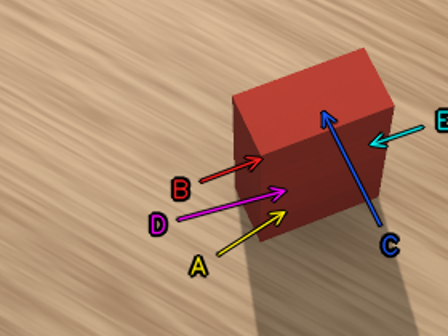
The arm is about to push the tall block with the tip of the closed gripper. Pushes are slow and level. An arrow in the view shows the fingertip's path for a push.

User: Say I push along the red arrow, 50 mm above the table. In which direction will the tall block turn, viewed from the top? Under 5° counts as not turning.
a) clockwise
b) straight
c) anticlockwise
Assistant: b
